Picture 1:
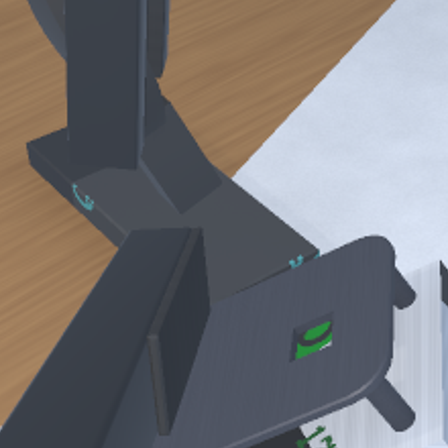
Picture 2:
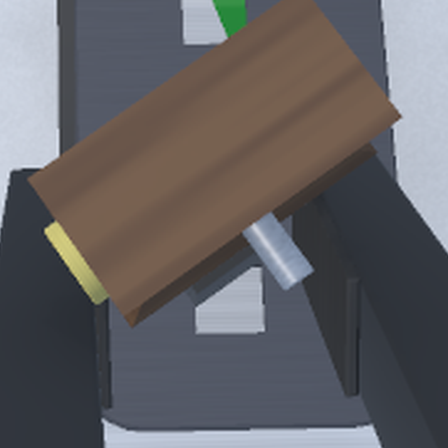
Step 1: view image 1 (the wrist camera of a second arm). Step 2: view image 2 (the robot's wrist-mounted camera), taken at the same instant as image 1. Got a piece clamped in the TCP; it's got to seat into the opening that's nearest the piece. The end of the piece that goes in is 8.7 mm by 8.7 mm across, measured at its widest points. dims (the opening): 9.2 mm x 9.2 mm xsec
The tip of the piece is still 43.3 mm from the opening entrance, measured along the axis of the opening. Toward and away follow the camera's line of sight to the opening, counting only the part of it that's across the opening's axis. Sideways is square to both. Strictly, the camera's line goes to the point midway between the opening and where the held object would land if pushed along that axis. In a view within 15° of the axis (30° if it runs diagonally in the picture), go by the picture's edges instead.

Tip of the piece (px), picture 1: (191, 189)
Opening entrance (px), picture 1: (311, 336)
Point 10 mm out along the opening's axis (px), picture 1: (282, 302)
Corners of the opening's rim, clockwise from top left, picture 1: (293, 328), (333, 310), (330, 344), (289, 362)
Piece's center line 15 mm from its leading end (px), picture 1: (147, 124)
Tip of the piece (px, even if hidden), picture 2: (205, 250)
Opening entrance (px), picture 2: (229, 298)
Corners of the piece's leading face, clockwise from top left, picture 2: (150, 240), (214, 195), (260, 259), (196, 304)
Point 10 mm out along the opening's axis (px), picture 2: (236, 280)
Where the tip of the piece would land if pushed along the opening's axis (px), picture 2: (183, 334)
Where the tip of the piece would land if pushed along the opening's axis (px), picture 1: (330, 351)
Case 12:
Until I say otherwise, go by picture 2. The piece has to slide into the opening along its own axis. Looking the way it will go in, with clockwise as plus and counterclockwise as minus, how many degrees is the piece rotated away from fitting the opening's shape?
-34°
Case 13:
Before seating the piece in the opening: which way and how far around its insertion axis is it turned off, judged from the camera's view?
counterclockwise 34°
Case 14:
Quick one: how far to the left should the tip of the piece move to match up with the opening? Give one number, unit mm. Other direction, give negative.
-6.3
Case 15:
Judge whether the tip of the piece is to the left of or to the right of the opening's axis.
Left
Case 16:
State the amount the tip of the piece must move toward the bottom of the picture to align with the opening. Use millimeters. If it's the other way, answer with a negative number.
-4.8
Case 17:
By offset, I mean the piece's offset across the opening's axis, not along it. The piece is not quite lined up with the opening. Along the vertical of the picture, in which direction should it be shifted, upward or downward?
Upward
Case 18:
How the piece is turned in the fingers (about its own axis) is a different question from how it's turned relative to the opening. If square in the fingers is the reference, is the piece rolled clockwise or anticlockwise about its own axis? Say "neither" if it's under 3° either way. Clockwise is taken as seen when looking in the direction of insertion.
Anticlockwise
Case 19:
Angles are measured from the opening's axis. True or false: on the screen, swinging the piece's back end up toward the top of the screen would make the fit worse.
False
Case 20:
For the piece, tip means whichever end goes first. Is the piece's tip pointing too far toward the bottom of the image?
No
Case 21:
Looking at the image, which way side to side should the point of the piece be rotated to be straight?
Left
